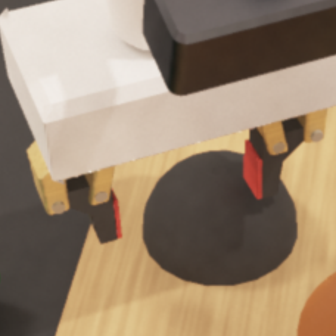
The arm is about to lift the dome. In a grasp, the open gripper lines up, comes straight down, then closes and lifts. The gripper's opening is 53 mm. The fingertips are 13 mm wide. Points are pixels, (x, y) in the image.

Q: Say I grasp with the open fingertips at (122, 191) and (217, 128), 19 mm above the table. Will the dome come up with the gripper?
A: No
